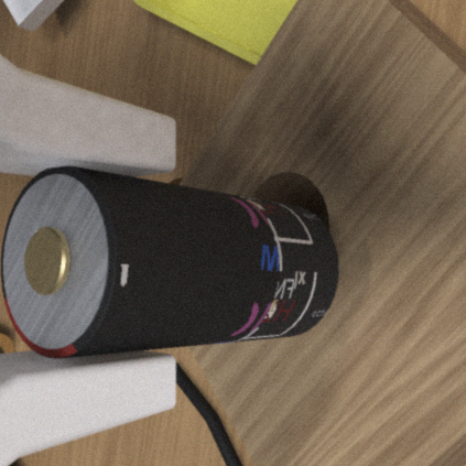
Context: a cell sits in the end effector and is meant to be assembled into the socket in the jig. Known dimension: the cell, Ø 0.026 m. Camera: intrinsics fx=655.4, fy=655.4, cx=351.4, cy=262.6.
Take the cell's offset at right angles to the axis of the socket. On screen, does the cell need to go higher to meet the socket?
Yes
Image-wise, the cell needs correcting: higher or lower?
Higher
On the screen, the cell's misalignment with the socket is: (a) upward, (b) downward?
(b) downward
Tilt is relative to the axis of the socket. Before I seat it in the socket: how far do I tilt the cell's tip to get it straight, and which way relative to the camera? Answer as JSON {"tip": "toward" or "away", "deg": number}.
{"tip": "toward", "deg": 4}
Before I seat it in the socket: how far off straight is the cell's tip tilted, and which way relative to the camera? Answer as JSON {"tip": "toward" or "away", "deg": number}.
{"tip": "away", "deg": 4}
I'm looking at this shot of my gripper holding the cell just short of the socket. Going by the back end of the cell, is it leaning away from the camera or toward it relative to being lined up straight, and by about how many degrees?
Toward the camera, 4°
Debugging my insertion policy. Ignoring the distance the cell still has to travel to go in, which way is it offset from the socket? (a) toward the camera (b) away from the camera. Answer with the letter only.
a
